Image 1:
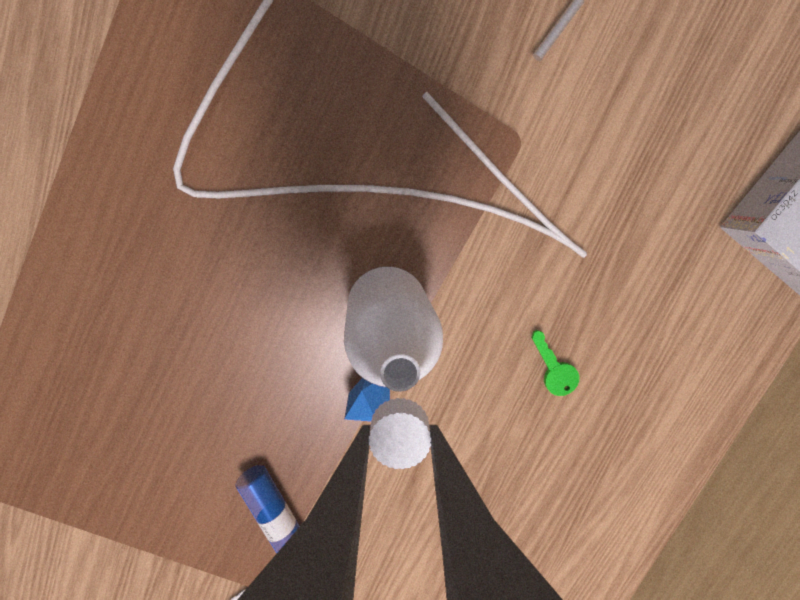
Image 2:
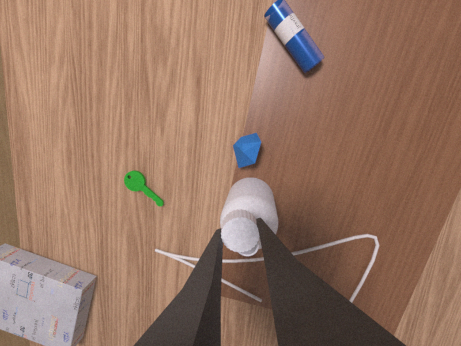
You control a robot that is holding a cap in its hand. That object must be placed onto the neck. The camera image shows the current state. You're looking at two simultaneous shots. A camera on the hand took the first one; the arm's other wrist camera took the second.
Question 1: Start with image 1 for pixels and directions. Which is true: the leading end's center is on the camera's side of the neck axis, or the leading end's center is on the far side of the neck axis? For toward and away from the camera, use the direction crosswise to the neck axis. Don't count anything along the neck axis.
Far side
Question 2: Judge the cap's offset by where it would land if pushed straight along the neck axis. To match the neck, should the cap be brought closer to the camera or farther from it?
Closer
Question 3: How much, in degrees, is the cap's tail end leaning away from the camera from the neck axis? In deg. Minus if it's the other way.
-3
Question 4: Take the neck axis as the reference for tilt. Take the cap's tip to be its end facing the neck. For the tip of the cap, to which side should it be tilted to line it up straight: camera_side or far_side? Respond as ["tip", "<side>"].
["tip", "camera_side"]
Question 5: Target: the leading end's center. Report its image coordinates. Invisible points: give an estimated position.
[399, 424]
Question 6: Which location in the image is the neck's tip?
[400, 373]
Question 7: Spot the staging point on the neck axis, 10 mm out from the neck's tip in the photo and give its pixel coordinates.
[402, 384]
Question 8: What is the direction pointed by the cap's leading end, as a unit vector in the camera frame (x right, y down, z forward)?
[0.00, -0.22, 0.97]
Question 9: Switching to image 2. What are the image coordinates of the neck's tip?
[246, 245]
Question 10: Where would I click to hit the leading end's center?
[239, 225]
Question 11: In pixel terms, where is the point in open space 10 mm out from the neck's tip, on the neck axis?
[246, 253]
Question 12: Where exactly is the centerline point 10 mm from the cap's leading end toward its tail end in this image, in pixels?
[240, 233]
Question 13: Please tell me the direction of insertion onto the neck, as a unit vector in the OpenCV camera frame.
[0.10, -0.22, 0.97]
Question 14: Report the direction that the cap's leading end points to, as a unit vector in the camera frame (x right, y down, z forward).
[0.01, -0.24, 0.97]
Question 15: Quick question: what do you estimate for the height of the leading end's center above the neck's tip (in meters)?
0.0077 m
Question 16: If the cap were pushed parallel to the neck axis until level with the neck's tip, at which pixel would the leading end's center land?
[240, 221]
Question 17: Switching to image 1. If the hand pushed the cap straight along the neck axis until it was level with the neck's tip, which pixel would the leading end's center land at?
[398, 414]
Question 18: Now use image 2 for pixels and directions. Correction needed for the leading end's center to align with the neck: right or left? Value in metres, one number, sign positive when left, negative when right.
-0.0061
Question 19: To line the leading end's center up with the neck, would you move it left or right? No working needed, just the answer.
Right
